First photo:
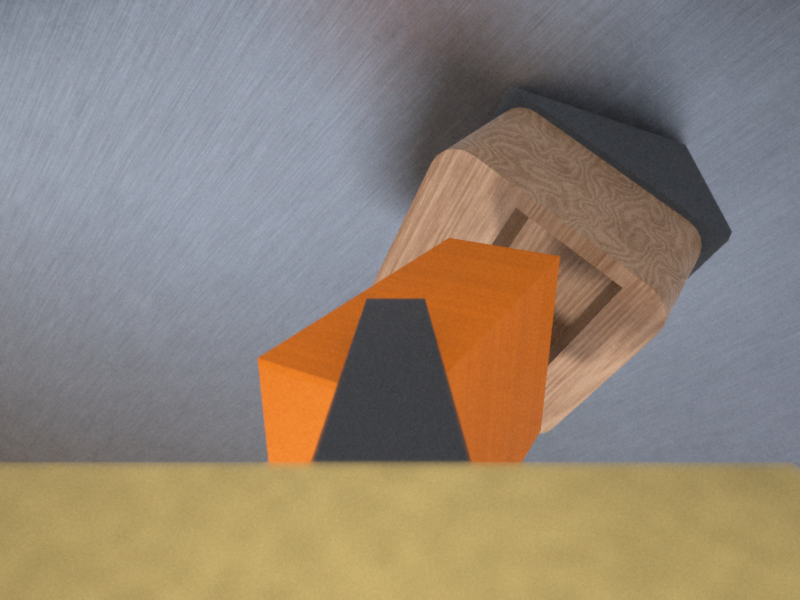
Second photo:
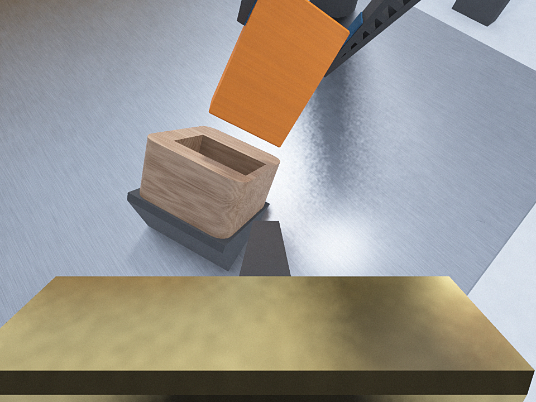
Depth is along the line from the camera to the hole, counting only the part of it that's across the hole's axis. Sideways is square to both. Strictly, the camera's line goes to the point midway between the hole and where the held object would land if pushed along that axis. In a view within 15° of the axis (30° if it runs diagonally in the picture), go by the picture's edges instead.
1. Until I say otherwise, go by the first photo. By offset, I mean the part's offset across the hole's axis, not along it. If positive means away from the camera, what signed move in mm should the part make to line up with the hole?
+10.8 mm
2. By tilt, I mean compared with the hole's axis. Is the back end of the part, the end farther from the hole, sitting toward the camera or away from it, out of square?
Toward the camera
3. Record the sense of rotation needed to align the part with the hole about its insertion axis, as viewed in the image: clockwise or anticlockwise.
clockwise
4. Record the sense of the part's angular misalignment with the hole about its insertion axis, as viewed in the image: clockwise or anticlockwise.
anticlockwise
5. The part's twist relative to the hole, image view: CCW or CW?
CCW
